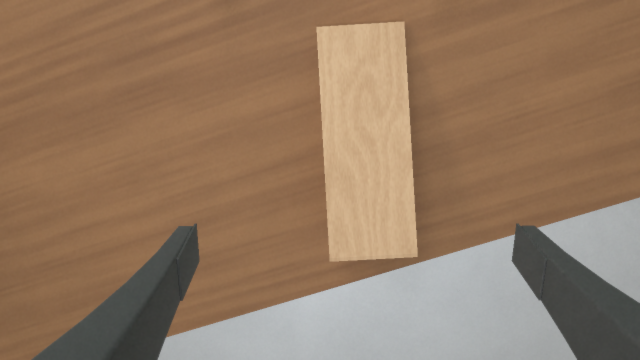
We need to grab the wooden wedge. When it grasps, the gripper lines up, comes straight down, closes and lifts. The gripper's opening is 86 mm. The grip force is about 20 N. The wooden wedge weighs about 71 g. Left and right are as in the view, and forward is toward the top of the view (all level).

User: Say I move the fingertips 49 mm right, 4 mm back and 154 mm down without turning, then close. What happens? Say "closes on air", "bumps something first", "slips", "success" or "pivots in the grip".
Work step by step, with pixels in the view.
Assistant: Open fingertips: [349, 122] and [511, 122]
Their height above the table: 8 mm
Way in: a finger hits the wooden wedge at [350, 139].
Answer: bumps something first
